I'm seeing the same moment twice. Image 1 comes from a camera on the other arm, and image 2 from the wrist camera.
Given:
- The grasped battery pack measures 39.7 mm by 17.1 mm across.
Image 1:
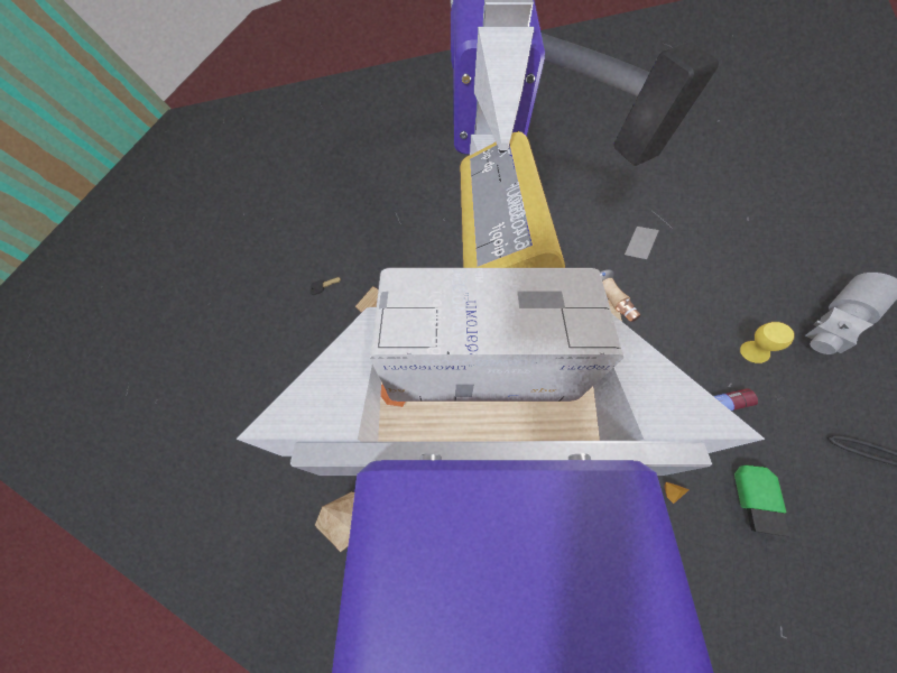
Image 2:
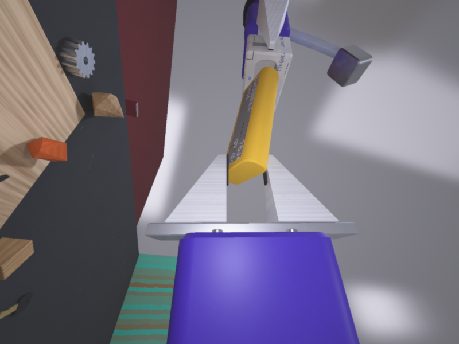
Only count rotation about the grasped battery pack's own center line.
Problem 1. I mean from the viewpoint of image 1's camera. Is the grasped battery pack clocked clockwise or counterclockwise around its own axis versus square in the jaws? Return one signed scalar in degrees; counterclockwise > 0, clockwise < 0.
29

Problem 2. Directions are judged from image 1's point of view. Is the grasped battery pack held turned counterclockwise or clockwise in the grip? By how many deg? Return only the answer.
29 deg counterclockwise

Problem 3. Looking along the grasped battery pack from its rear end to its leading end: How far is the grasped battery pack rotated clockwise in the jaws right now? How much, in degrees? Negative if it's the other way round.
29

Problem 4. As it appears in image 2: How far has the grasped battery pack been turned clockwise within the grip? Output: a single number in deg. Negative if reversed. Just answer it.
29
